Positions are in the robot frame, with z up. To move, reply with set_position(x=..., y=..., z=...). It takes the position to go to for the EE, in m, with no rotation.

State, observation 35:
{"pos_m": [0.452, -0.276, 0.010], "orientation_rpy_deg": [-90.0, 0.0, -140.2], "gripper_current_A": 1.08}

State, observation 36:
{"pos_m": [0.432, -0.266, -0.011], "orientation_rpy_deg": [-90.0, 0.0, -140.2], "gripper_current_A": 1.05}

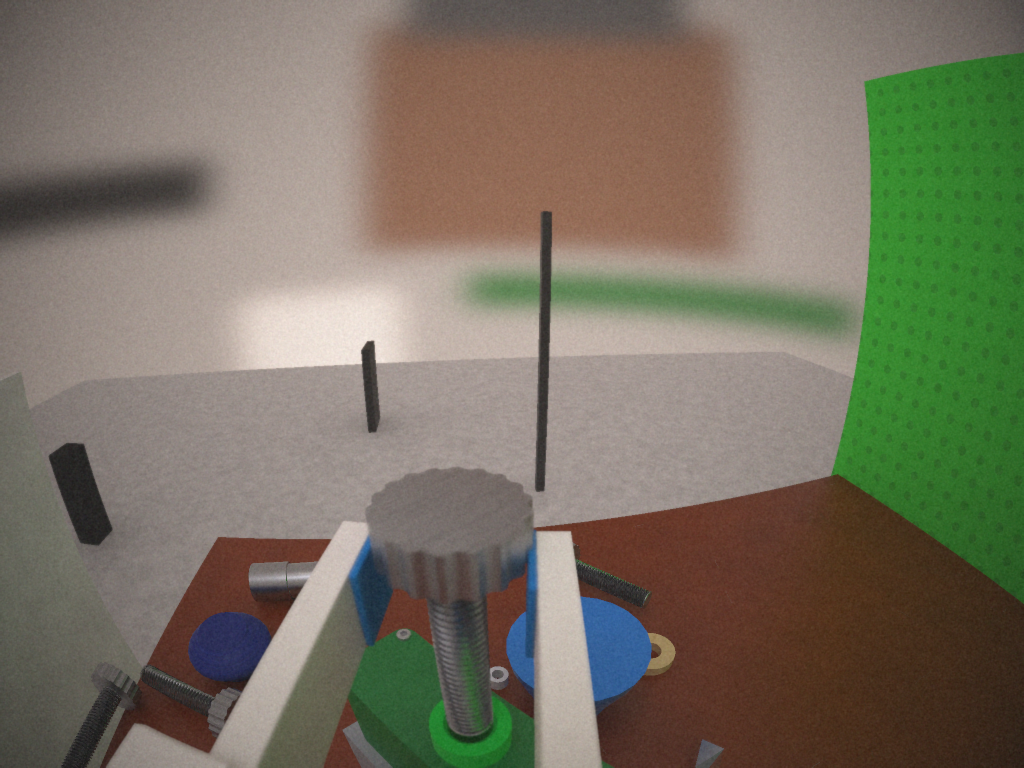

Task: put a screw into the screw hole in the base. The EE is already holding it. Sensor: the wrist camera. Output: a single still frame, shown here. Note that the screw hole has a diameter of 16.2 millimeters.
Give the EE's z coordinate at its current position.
-0.011
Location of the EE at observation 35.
[0.452, -0.276, 0.010]
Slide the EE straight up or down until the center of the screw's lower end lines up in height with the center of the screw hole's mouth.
set_position(x=0.432, y=-0.266, z=-0.013)
